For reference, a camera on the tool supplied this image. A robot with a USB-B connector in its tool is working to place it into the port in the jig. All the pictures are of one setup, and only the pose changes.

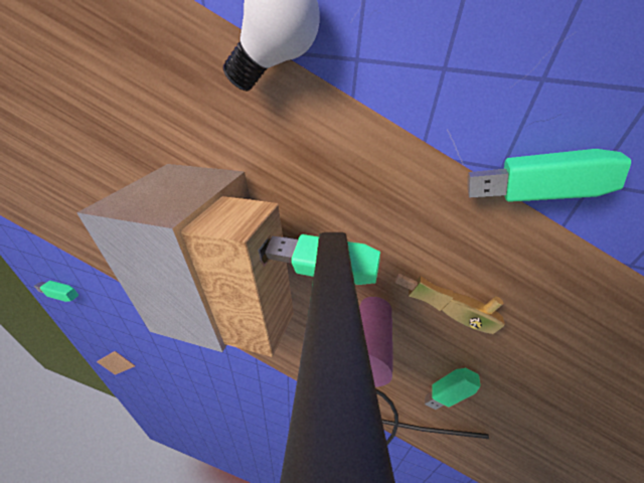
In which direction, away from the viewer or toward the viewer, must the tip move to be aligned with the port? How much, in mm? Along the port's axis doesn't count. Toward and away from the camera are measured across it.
1.7 mm toward
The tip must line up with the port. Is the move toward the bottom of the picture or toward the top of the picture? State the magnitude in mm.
1.4 mm down
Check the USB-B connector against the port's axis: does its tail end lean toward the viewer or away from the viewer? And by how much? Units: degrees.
0°

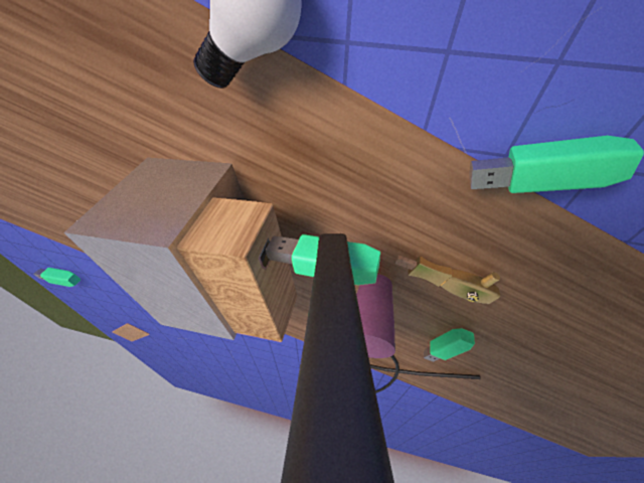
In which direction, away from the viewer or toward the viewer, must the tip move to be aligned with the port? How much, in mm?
2.7 mm toward
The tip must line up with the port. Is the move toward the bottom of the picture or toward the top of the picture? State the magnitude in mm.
2.9 mm down
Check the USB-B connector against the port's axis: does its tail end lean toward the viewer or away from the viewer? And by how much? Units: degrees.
3° toward
